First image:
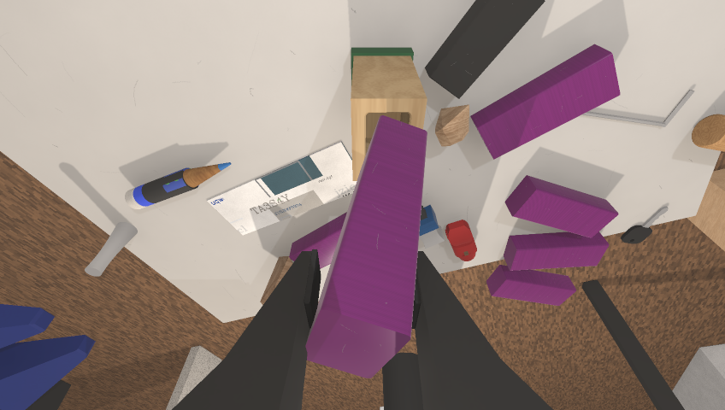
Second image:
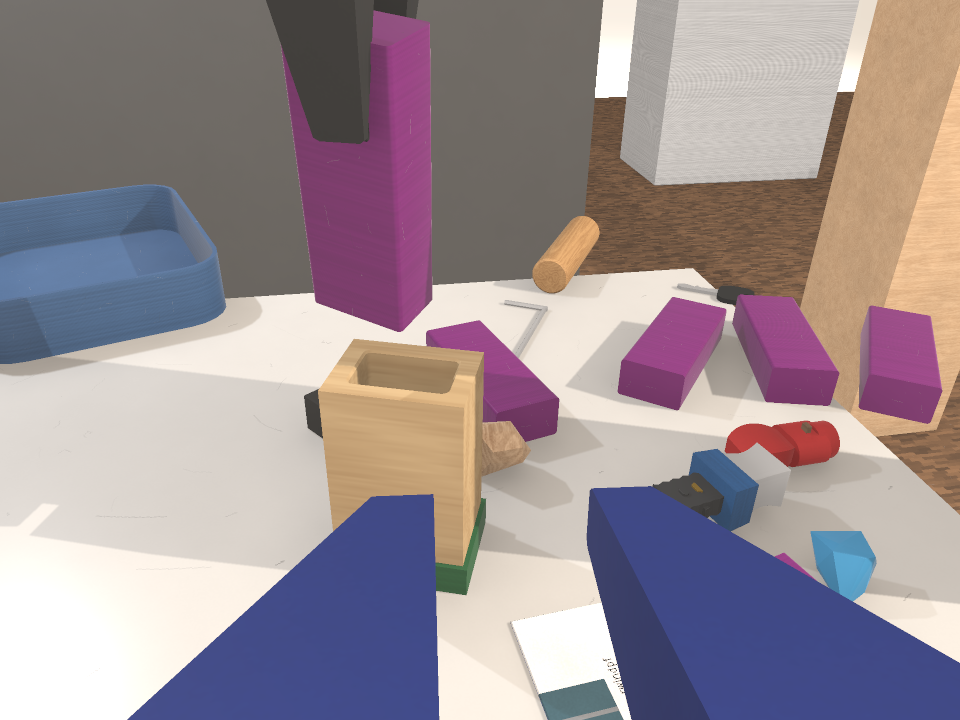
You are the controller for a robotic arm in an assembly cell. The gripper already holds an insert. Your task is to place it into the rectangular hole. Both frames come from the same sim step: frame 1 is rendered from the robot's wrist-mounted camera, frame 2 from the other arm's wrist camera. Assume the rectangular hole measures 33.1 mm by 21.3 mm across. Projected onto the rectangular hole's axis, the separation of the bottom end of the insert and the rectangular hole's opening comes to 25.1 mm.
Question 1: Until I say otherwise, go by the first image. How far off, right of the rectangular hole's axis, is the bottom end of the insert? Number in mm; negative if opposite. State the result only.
1.7
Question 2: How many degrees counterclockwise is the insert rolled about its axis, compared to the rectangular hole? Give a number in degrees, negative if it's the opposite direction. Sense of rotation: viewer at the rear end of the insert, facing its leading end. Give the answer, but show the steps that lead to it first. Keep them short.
Across its leading end, its midline runs from (368, 146) to (413, 161)
Matched to the rectangular hole, that would run from (367, 151) to (415, 156)
So it's rolled about 16° clockwise
Answer: -16
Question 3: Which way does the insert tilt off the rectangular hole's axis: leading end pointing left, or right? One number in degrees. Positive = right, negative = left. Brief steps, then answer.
Leading end at (391, 154)
50 mm back along its center line: (372, 241)
If it were straight, that would be at (402, 238)
The difference has a component of 30.2 px left
At about 3.15 px/mm, that's 30.2 / 3.15 = 9.6 mm
Its rear end leans asin(9.6 / 50) = 11° that way, so its leading end points right
Answer: 11
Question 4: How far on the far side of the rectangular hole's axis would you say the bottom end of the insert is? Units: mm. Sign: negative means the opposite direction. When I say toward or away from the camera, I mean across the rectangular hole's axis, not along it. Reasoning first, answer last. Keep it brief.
The first image: leading end at (391, 154), rectangular hole at (386, 143)
The second image: leading end at (374, 299), rectangular hole at (404, 370)
Let g be the gap along the axis, d the offset away from the first image's camera, and s the offset to the right in the first image
s ≈ 1.7 mm
In the first image it looks 4.6 mm out along the axis: 0.5 g + 0.87 d - 0.01 s = 4.6
In the second image it looks 23.0 mm out along the axis: 0.86 g - 0.07 d + 0.51 s = 23.0
Solving: g = 25.0 mm, d = -9.1 mm
Answer: -9.1
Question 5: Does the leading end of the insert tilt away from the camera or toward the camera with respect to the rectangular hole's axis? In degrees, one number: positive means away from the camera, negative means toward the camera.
-1
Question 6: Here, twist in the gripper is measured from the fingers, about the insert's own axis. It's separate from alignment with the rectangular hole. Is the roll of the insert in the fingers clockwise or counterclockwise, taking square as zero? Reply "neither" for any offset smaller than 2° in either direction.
clockwise
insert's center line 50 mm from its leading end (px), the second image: (363, 153)
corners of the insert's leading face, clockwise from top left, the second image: (313, 301), (349, 269), (434, 297), (400, 333)
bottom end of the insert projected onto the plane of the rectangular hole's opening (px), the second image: (378, 367)
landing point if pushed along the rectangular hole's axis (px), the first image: (387, 127)
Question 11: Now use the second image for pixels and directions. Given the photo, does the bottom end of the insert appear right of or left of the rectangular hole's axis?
left
